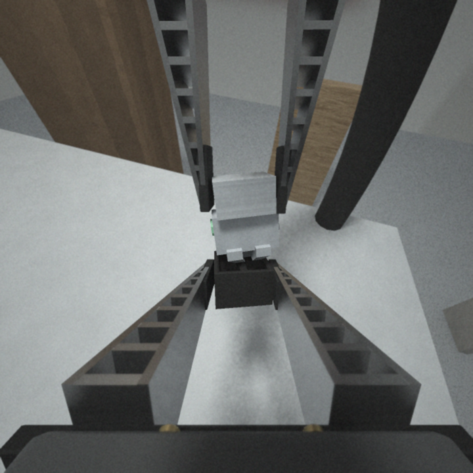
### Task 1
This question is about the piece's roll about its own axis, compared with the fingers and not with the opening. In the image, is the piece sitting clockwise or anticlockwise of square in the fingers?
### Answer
anticlockwise
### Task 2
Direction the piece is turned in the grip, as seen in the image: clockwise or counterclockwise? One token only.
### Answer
counterclockwise
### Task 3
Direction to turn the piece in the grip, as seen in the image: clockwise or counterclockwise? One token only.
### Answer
clockwise
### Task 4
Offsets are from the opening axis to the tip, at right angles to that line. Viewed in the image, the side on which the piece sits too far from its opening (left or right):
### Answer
Right
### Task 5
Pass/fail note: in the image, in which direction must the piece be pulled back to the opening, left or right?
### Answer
Left
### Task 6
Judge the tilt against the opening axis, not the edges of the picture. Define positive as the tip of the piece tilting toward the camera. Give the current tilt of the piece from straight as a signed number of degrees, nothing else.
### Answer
-6
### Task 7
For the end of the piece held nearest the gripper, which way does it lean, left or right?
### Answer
left
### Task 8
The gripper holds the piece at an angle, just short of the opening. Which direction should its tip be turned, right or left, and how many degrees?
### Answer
Left, 5 degrees
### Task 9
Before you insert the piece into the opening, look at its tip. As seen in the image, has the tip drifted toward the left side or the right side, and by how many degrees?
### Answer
The right side, 5 degrees
